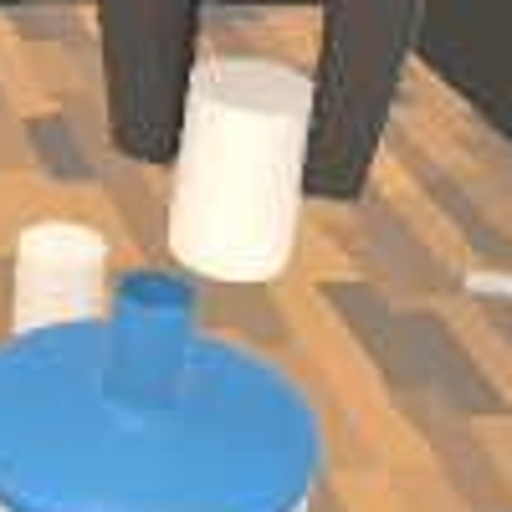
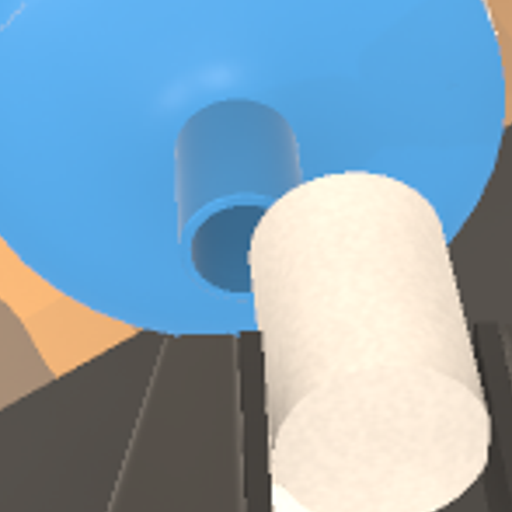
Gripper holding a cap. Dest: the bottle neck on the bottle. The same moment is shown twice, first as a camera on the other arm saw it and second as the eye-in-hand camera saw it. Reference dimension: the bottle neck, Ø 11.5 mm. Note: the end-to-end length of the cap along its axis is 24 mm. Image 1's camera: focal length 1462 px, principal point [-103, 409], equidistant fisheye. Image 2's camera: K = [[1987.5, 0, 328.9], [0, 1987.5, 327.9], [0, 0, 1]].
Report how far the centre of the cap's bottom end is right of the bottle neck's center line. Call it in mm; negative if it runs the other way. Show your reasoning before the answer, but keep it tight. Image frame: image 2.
Leading end at [346, 250], bottle neck at [244, 249]
Gap along the axis ≈ 6.5 mm
Pushed straight on, it lands at [339, 206]
Its miss has a component of 99.8 px right
Scale that way ≈ 11.48 px/mm
Offset = 99.8 / 11.48 = 8.7 mm
Answer: +8.7
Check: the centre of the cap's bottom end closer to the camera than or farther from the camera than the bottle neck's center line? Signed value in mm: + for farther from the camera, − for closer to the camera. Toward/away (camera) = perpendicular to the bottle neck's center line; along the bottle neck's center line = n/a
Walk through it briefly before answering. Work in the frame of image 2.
Image 2: leading end at [346, 250], bottle neck at [244, 249]
Image 1: leading end at [228, 248], bottle neck at [154, 289]
Let g be the gap along the axis, d the offset away from image 2's camera, and s the offset to the right in image 2
s ≈ 8.7 mm
In image 2 it looks 0.8 mm out along the axis: 0.58 g + 0.81 d - 0.03 s = 0.8
In image 1 it looks 6.8 mm out along the axis: 0.86 g - 0.5 d - 0.06 s = 6.8
Solving: g = 6.5 mm, d = -3.4 mm
Answer: -3.4
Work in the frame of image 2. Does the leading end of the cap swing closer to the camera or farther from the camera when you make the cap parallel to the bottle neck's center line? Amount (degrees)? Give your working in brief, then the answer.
If it were straight, the cap would be seen about 36° from end-on
It's seen about 39° from end-on
Its rear end leans 39 - 36 = 3° farther from the camera, so its leading end points closer to the camera
Answer: Farther, 3 degrees
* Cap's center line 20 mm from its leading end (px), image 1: [250, 115]
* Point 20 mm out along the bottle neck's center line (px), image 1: [171, 155]
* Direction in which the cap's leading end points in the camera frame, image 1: [-0.02, 0.78, 0.62]
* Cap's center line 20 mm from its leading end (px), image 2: [376, 410]
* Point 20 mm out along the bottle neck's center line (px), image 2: [257, 395]
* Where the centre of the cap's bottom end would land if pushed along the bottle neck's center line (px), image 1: [221, 290]
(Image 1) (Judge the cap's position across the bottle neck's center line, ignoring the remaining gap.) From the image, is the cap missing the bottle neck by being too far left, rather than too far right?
No
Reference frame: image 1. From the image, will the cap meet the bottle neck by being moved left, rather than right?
Yes
